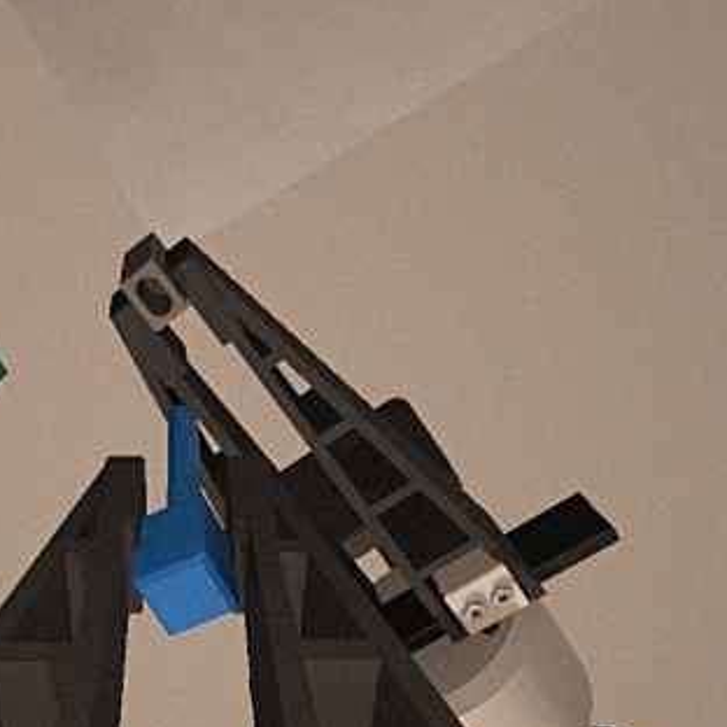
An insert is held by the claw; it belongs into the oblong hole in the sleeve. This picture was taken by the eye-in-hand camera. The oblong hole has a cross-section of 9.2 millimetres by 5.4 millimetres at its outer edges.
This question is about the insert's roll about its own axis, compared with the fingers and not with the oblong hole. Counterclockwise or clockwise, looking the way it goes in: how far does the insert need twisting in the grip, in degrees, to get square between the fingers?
clockwise, 27 degrees
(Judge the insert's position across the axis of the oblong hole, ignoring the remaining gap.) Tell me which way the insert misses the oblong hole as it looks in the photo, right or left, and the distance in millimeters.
Right, 5 millimeters
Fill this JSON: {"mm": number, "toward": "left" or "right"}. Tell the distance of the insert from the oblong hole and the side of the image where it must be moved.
{"mm": 5, "toward": "left"}
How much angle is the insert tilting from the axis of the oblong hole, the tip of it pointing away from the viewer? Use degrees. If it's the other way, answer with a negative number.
-1
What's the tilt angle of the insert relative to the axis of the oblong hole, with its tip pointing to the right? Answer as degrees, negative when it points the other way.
1
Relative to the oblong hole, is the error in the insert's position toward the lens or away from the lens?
Away from the lens
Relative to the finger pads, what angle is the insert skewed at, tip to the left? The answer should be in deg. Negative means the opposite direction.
0
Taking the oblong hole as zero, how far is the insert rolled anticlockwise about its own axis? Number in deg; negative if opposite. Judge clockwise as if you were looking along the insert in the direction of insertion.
-10
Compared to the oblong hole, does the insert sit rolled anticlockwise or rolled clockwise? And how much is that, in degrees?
clockwise, 10°
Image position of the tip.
[183, 422]
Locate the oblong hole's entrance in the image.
[154, 296]
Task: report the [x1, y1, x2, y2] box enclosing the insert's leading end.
[168, 405, 198, 439]
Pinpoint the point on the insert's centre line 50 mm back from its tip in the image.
[186, 567]
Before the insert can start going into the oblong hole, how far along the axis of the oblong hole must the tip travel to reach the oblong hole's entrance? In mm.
Unclear from nearly end-on: probably 7 to 25 mm. A look from the side would settle it.
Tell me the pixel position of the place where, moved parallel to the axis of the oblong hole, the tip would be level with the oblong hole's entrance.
[180, 386]
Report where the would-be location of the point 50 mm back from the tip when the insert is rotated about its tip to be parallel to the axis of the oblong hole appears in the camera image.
[193, 561]
